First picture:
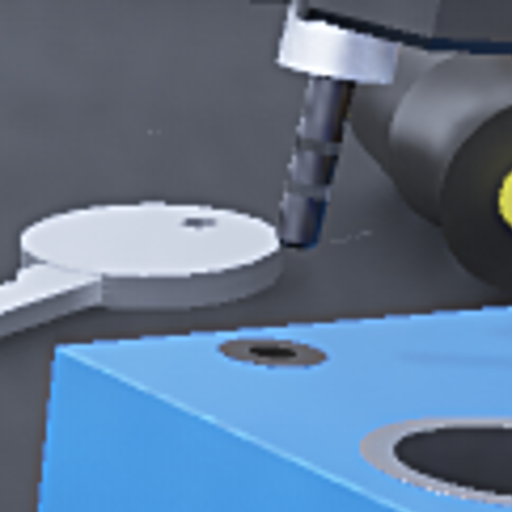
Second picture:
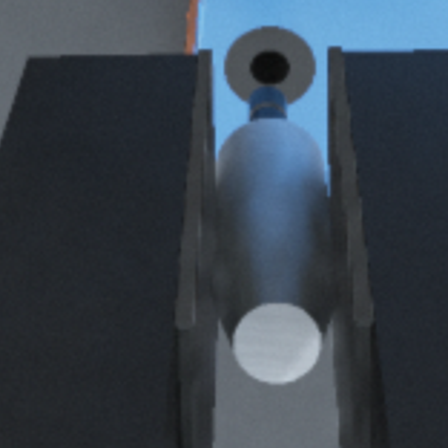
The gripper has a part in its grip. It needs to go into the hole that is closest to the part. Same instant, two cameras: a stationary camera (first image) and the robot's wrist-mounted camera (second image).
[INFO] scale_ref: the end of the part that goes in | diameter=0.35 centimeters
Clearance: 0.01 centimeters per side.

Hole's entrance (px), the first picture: [272, 352]
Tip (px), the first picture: [294, 246]
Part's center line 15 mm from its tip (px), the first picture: [338, 58]
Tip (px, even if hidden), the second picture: [267, 102]
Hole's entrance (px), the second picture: [269, 67]
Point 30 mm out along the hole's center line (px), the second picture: [273, 254]
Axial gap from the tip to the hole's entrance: 8.6 mm
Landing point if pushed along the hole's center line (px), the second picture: [266, 56]
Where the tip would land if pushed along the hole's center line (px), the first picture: [281, 350]
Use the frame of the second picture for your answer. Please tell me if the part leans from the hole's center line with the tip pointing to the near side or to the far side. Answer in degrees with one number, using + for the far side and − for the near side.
7
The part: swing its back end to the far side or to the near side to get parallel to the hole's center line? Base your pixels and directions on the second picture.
Far side
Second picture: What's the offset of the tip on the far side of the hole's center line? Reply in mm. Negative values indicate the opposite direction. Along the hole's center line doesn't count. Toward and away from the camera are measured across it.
-1.2
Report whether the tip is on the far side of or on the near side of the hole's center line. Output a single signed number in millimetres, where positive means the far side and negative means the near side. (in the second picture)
-1.2
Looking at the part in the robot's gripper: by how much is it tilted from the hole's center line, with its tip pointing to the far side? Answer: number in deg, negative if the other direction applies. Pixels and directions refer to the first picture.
-4
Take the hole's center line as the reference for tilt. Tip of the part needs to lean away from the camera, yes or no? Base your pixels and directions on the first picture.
Yes
